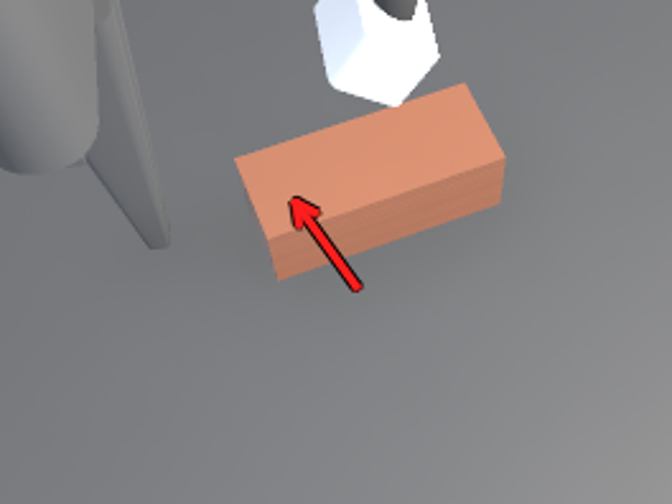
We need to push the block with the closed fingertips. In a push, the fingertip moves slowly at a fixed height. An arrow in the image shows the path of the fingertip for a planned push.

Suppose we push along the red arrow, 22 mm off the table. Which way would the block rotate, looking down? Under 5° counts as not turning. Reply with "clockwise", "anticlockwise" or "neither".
clockwise

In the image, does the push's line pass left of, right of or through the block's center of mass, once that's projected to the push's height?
Left of it

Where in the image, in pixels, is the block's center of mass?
(371, 181)

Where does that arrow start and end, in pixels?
From (356, 287) to (295, 202)
